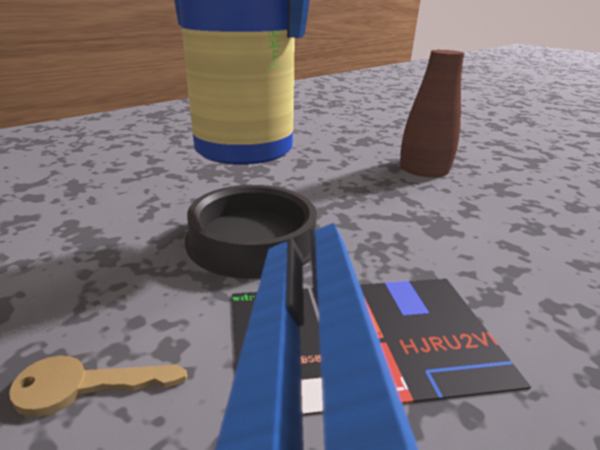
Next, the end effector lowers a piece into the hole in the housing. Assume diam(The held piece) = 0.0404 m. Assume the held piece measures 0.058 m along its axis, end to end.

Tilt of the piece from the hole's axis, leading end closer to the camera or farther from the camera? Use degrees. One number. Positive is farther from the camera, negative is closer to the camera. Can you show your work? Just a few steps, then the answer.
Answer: If it were straight, the piece would be seen about 71° from end-on
It's seen about 71° from end-on
Its rear end leans 71 - 71 = 0°
Answer: 0
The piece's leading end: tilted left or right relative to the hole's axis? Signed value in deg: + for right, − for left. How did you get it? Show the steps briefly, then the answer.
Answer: Leading end at [243, 149]
50 mm back along its center line: [238, 15]
If it were straight, that would be at [241, 15]
The difference has a component of 2.9 px left
At about 2.81 px/mm, that's 2.9 / 2.81 = 1.0 mm
Its rear end leans asin(1.0 / 50) = 1° that way, so its leading end points right
Answer: 1
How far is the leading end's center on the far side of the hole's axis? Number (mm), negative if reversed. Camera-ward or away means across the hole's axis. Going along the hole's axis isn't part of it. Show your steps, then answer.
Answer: Leading end at [243, 149], hole at [252, 210]
Gap along the axis ≈ 26.7 mm
Pushed straight in, it lands at [245, 206]
Its miss has a component of 4.0 px farther from the camera
Scale that way ≈ 1.03 px/mm
Offset = 4.0 / 1.03 = 3.9 mm
Answer: 3.9
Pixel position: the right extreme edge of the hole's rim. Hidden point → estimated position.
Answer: [304, 210]
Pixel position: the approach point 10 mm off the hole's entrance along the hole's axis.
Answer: [252, 189]
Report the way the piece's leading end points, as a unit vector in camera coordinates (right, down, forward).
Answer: [-0.01, 0.87, 0.48]
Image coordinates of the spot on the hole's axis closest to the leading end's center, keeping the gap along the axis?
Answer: [251, 152]
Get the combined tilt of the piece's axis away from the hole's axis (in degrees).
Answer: 1 degree
